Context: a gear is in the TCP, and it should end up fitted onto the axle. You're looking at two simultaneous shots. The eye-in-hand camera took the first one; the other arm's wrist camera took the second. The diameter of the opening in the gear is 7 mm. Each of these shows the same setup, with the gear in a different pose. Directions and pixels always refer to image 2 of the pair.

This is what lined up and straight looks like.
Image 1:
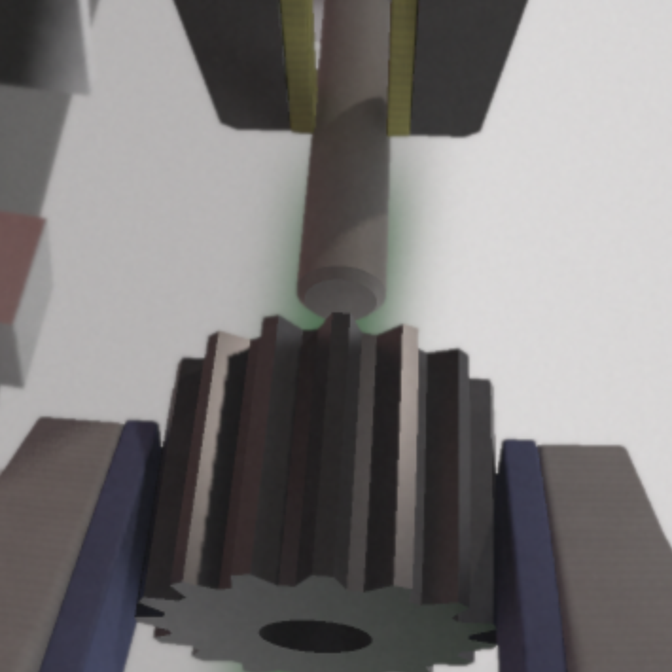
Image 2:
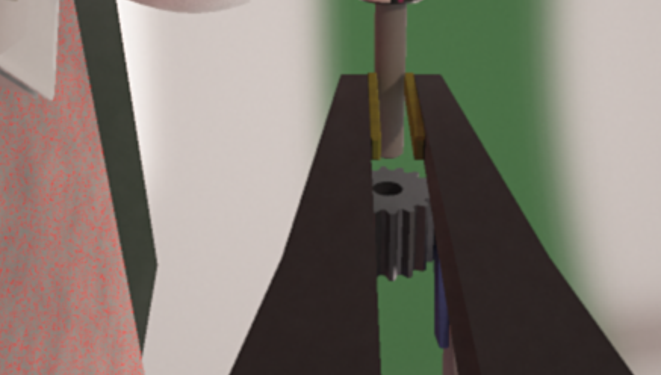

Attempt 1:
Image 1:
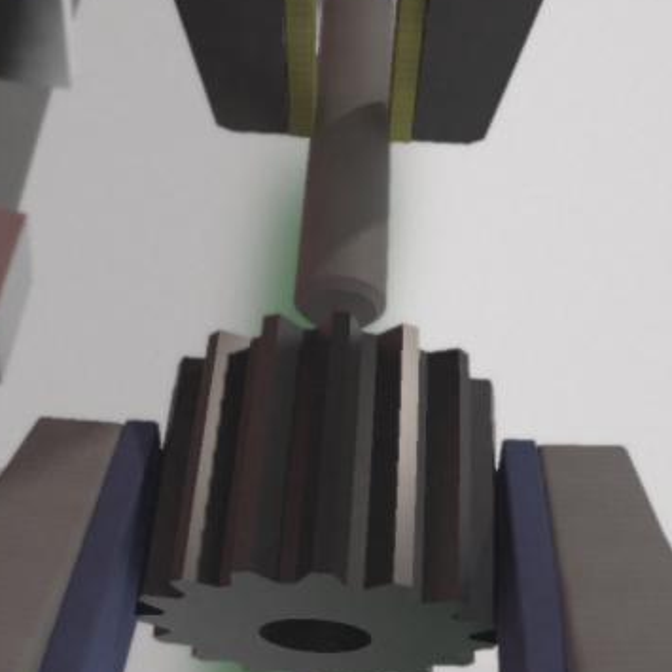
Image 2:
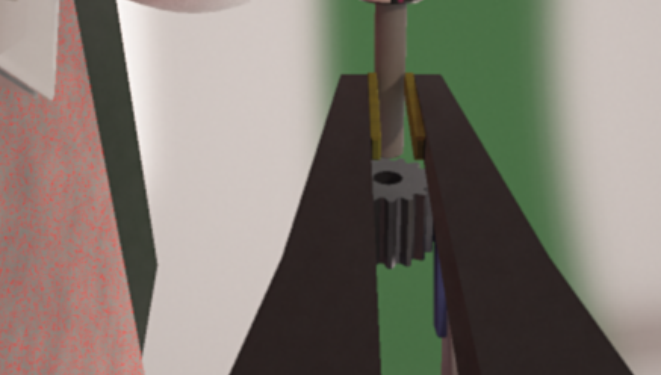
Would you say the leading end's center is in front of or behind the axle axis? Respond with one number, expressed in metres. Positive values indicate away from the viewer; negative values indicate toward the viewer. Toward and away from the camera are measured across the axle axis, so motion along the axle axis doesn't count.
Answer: 0.0015

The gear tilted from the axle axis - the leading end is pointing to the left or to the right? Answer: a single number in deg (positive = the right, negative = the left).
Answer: 0

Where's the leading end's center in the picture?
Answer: (387, 177)

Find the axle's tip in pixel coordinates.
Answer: (388, 153)

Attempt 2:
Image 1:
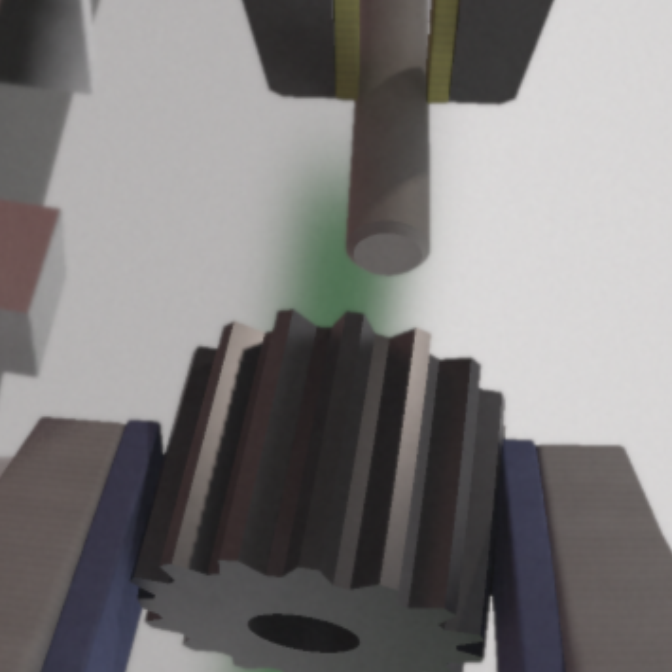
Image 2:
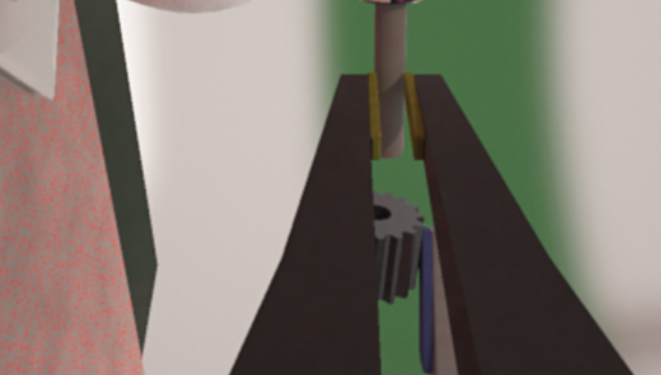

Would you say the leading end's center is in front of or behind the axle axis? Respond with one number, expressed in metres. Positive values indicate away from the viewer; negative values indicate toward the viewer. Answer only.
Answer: -0.0013

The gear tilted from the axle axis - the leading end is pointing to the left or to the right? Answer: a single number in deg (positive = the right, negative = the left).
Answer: 5

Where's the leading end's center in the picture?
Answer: (376, 212)

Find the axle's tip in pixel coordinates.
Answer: (388, 153)

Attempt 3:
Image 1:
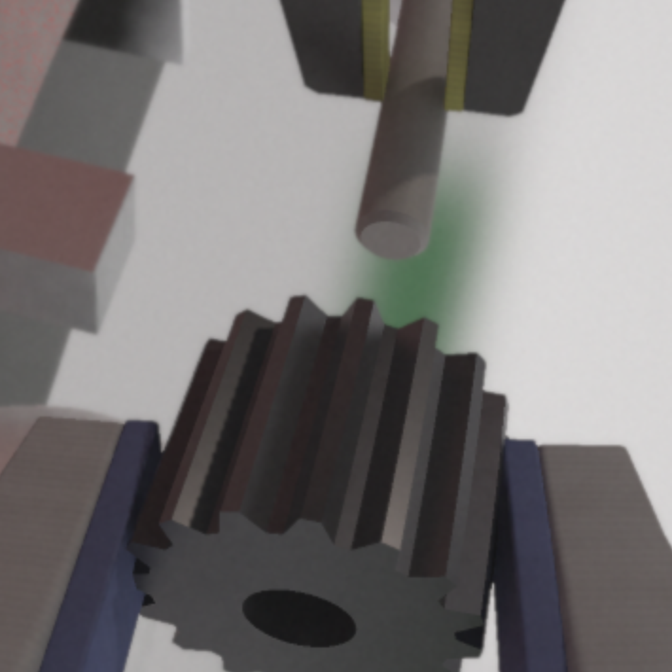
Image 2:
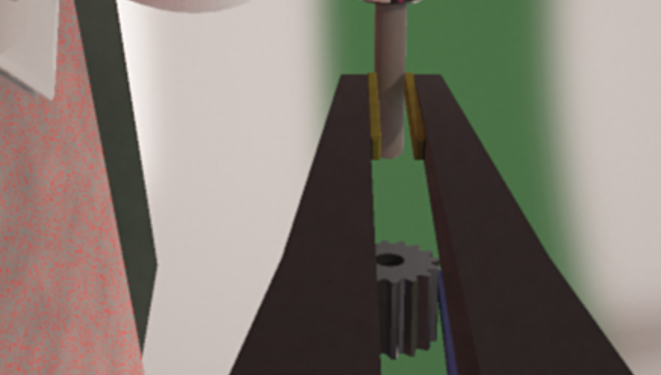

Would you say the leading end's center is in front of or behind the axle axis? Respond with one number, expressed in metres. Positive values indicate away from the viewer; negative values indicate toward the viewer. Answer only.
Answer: -0.0083

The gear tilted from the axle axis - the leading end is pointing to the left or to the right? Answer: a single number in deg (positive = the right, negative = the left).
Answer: 0

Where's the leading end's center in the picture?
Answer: (389, 259)

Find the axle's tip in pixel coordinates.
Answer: (388, 153)

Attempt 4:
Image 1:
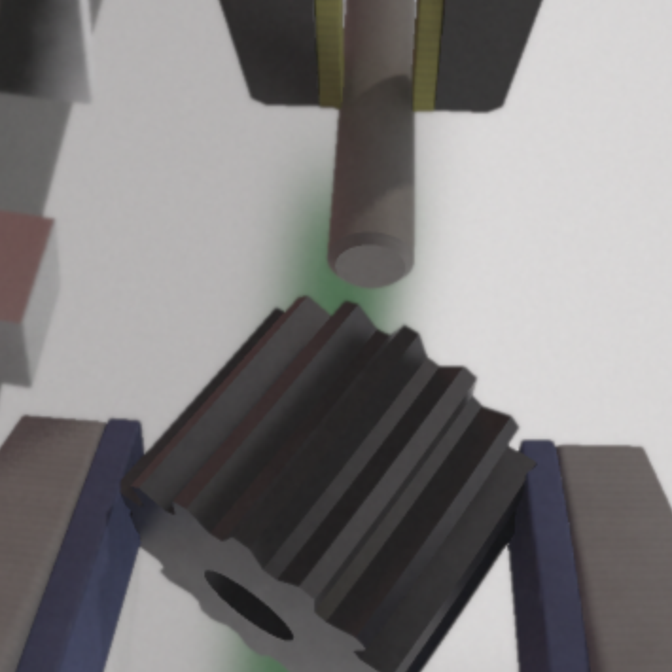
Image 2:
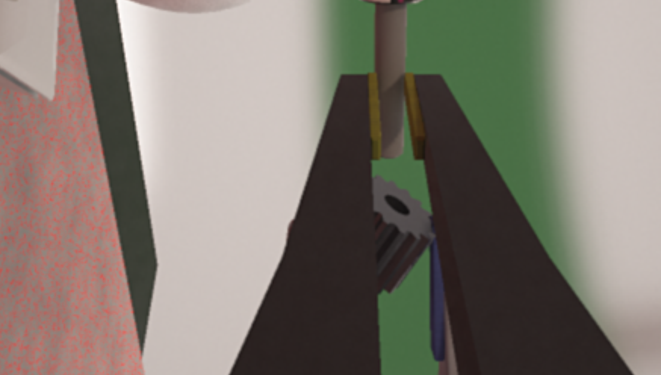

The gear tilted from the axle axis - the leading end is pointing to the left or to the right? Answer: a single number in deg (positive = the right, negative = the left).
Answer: 31

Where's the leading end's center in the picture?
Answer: (397, 204)

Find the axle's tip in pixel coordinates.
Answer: (388, 153)

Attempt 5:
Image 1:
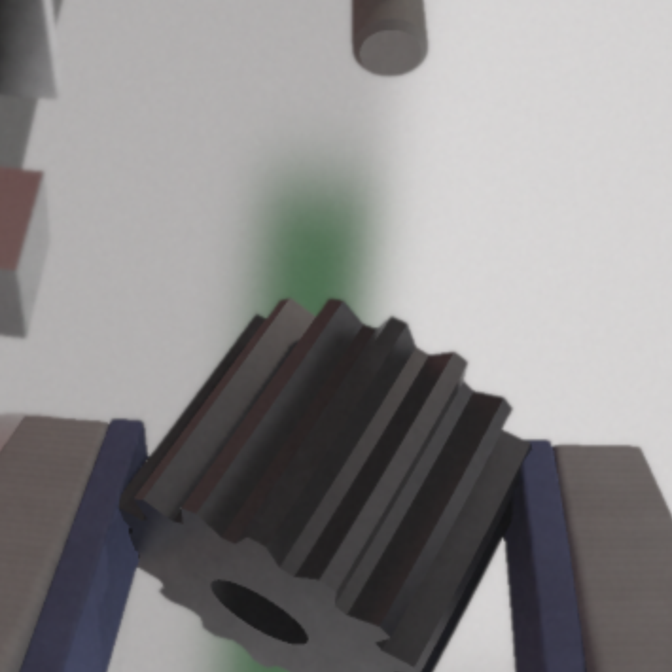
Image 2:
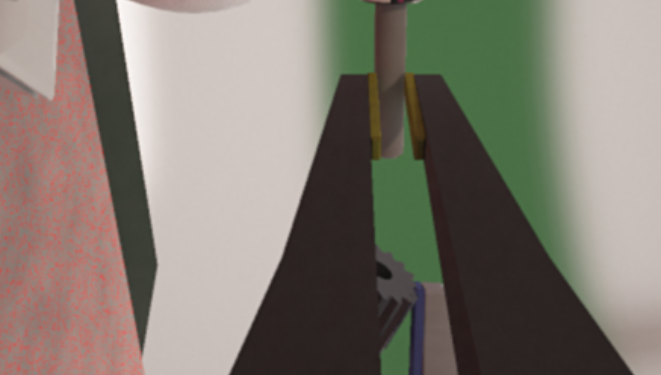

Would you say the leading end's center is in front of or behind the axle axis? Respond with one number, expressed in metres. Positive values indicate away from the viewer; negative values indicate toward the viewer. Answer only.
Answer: 0.0036

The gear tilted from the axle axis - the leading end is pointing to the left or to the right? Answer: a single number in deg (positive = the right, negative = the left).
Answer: 28

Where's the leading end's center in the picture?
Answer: (380, 269)

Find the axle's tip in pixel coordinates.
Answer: (388, 153)
